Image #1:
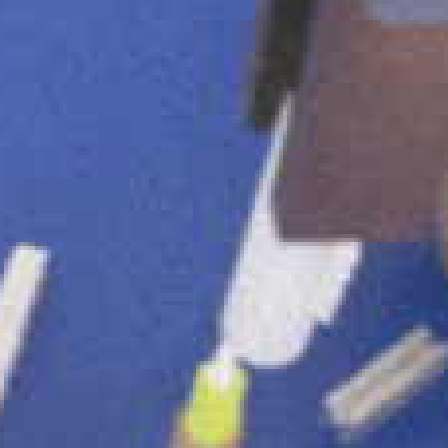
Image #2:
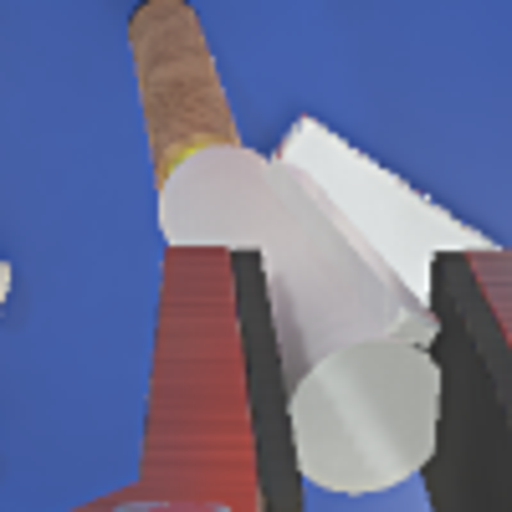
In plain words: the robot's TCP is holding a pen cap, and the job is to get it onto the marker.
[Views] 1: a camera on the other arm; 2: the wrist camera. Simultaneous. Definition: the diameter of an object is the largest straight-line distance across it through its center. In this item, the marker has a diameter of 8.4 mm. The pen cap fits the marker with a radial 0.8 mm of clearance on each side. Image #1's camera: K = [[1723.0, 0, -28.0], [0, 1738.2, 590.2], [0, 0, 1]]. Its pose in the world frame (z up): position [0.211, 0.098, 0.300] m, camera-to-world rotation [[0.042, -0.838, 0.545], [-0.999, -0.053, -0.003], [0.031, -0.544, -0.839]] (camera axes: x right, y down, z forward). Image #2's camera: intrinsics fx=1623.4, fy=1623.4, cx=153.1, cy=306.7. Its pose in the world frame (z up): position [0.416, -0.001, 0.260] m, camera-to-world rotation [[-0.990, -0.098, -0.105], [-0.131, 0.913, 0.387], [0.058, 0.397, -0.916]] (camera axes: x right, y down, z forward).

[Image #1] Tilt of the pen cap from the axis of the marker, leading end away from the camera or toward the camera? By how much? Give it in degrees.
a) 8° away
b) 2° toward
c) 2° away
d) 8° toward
a
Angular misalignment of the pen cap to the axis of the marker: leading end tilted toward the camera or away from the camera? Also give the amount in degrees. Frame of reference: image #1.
8° away
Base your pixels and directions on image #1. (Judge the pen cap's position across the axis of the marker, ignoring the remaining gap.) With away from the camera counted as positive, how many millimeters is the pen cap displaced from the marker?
2.0 mm
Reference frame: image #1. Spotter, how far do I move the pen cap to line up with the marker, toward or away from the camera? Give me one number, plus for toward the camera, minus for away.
+2.0 mm
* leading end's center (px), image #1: (264, 329)
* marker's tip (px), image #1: (229, 344)
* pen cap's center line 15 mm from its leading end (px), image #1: (283, 272)
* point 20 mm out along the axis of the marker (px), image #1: (251, 253)
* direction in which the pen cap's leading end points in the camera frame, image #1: [-0.04, 0.42, 0.91]
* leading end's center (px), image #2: (220, 204)
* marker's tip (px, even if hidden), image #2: (219, 239)
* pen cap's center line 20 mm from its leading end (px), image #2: (269, 276)
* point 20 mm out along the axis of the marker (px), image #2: (239, 312)
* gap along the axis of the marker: 2.8 mm
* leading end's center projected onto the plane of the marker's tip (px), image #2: (217, 195)
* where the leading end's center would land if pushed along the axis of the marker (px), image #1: (261, 341)
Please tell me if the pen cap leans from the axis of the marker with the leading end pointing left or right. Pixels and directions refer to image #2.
left
